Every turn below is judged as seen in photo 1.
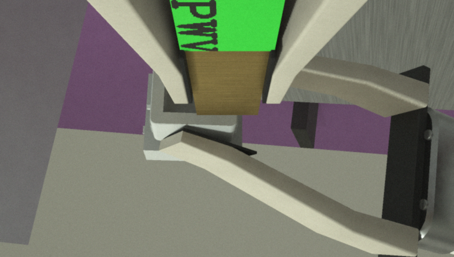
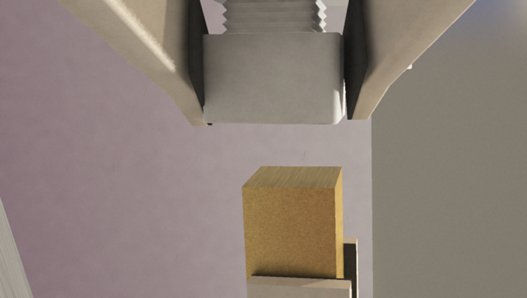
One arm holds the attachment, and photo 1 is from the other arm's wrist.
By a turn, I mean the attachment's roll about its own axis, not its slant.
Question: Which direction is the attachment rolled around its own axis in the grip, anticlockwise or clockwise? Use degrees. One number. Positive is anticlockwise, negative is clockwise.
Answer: 10
